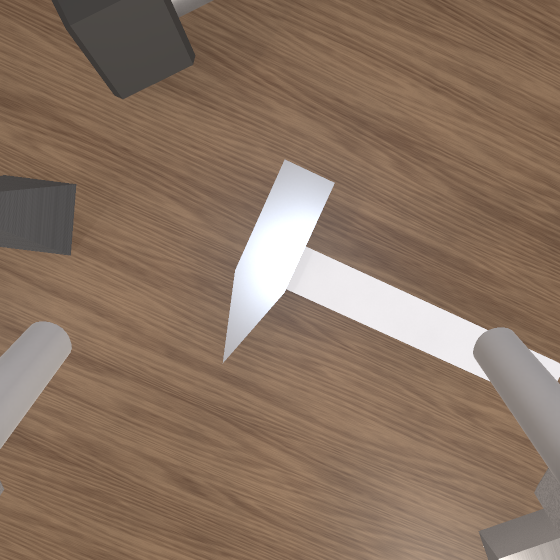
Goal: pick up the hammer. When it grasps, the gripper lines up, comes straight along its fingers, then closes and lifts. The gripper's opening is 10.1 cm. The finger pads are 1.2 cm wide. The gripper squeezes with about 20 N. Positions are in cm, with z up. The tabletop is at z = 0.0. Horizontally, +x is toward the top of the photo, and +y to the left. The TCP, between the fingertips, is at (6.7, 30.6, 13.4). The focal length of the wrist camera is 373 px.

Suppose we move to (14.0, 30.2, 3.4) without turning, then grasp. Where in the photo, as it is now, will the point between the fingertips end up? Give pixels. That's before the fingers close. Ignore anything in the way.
(282, 148)

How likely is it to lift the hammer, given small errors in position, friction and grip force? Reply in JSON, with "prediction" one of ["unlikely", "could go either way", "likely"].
{"prediction": "unlikely"}
